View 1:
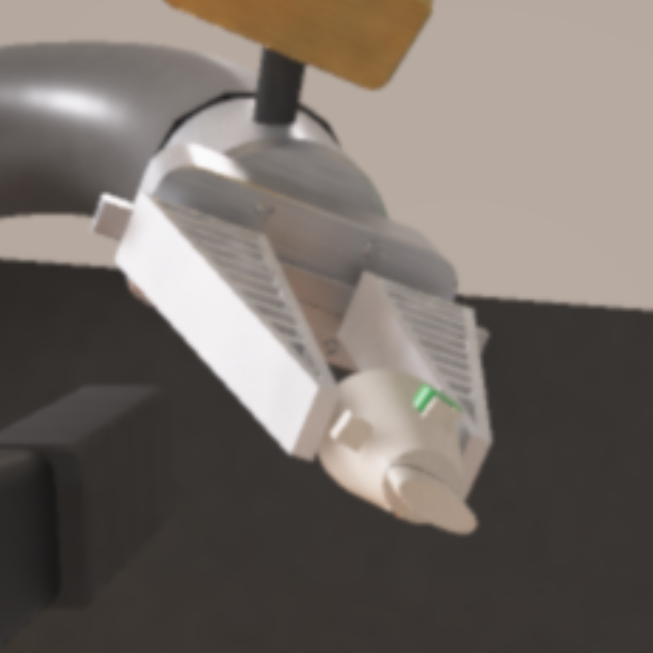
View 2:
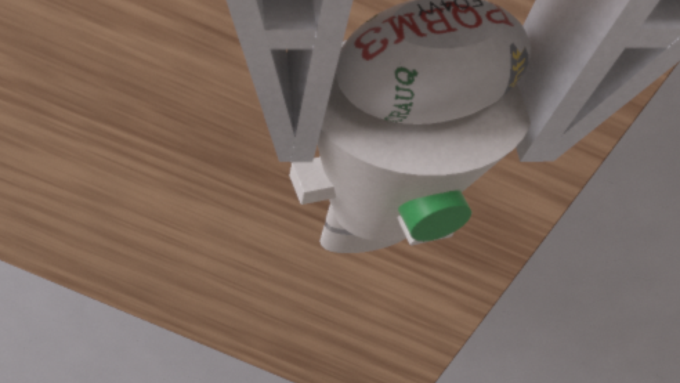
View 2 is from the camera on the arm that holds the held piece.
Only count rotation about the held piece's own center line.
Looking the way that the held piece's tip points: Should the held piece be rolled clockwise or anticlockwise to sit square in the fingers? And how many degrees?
14° clockwise
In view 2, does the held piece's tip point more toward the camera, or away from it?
away
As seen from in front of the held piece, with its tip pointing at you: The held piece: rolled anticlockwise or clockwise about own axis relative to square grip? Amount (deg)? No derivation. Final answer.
14° clockwise
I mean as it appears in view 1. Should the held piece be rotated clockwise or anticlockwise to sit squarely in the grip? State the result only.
anticlockwise
